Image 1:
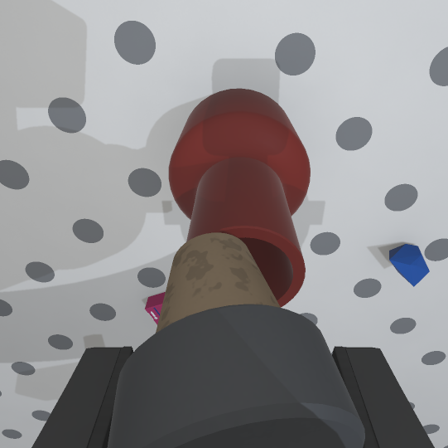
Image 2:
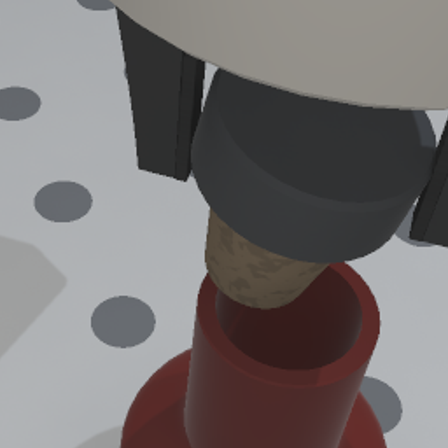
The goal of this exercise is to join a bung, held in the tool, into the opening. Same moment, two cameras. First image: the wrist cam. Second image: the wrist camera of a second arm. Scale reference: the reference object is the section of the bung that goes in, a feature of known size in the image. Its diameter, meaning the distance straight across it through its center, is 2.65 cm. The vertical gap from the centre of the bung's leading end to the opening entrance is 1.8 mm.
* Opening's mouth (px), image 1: (243, 276)
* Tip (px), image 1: (212, 263)
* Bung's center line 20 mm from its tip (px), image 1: (222, 340)
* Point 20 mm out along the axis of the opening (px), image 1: (246, 352)
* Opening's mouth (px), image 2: (289, 308)
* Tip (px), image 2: (256, 263)
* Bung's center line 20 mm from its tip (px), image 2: (287, 196)
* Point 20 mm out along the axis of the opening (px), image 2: (306, 235)
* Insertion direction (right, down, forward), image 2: [-0.07, 0.65, 0.75]
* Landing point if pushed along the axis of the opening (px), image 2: (254, 270)
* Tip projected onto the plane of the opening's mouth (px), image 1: (212, 257)
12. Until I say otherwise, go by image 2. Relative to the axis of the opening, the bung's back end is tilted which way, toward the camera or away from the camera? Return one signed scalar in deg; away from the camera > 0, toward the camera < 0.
-2
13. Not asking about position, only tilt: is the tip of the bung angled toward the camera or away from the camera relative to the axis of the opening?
Away
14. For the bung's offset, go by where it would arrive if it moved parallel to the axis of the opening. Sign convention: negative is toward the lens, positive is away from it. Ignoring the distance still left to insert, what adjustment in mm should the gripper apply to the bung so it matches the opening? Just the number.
-7.3
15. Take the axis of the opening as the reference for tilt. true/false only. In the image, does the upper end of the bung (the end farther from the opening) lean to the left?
false
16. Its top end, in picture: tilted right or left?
right
